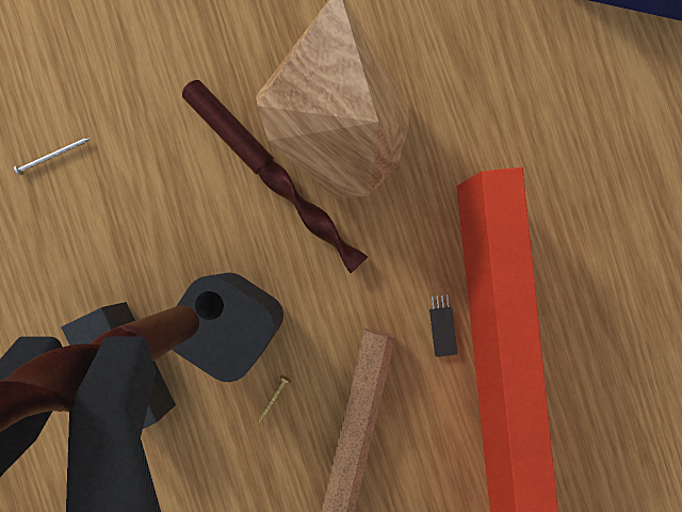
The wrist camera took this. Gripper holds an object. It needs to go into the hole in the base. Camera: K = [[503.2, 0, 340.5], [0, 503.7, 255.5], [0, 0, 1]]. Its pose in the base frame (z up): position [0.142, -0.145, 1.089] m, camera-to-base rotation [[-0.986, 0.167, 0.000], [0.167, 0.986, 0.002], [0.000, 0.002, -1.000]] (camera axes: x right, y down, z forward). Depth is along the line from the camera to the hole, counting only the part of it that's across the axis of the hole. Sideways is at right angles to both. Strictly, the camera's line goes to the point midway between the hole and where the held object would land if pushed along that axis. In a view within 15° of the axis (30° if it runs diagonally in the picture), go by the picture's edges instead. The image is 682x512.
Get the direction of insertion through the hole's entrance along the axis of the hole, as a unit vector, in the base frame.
[0.00, 0.00, -1.00]
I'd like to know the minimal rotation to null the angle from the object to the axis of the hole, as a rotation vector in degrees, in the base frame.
[0, 3, 0]
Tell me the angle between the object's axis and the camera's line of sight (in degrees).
16 deg
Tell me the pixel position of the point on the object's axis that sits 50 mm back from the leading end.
(132, 346)
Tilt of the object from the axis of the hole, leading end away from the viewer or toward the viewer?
away
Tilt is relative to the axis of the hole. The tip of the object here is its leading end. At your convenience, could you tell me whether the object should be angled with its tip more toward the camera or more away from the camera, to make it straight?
Toward
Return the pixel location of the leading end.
(182, 322)
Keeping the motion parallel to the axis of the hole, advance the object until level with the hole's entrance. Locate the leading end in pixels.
(209, 310)
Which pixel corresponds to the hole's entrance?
(209, 305)
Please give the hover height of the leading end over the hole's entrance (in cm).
3.65 cm
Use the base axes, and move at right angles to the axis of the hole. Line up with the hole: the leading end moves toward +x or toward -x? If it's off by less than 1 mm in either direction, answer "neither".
neither
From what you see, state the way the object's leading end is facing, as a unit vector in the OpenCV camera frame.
[-0.05, 0.00, 1.00]
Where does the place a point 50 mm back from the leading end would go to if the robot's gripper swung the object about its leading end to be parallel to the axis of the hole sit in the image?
(123, 347)
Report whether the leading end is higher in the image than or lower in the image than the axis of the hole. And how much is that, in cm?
lower, 0.21 cm
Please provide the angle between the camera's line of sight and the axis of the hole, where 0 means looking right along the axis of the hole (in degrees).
16 deg
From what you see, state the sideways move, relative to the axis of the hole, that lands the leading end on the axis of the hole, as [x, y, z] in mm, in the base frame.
[-0.4, -2.3, 0.0]
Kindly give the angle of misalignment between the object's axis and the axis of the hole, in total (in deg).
3 deg
